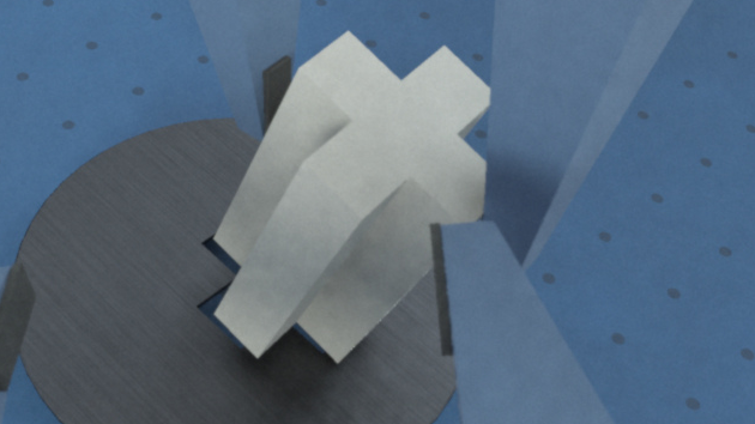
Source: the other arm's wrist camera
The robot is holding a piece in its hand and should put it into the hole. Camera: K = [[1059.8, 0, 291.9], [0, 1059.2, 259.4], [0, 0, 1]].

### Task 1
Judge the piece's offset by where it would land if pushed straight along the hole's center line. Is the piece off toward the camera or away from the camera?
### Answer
toward the camera

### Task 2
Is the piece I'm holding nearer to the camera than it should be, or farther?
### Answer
It's nearer than it should be.

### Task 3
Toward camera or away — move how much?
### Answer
5.3 mm away from the camera.

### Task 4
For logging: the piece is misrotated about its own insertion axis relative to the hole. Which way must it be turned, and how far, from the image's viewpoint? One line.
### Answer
clockwise 5 degrees

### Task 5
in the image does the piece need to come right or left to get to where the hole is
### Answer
left

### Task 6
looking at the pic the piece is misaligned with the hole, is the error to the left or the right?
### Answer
to the right

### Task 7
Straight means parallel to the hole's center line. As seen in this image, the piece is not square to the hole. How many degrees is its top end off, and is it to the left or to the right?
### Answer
12 degrees, to the right

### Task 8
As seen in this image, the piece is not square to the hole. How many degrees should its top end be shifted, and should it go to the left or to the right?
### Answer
12 degrees, to the left

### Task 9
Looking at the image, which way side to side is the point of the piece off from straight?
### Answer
Left

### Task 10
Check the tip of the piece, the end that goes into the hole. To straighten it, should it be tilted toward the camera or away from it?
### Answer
Toward the camera

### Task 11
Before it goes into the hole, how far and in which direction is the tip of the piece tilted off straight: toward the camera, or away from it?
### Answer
10° away from the camera
